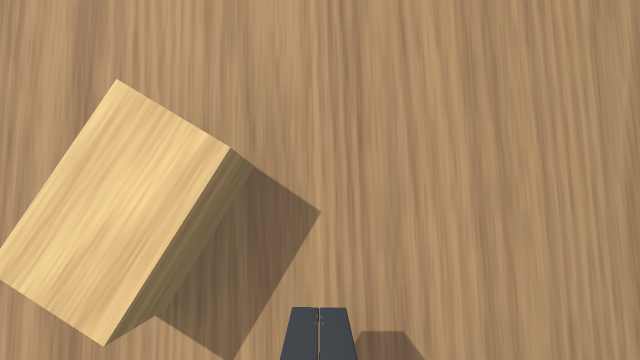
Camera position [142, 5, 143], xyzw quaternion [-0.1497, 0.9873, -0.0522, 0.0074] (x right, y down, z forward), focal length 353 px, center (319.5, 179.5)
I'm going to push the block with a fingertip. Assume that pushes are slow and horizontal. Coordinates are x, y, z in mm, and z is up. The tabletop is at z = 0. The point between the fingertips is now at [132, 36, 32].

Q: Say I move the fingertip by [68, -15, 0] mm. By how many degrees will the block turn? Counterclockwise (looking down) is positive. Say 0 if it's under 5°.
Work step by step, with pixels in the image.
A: The push goes from [319, 324] to [128, 211].
In the image, it goes mostly left.
The center of mass is at [143, 209]. Projected to the push's height, it's at [125, 208].
The push's line passes through the center of mass.
Pushing left, through the center of mass, slides it with almost no turn.
Answer: 0

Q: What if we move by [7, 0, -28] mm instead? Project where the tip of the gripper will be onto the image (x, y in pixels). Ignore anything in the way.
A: [301, 296]
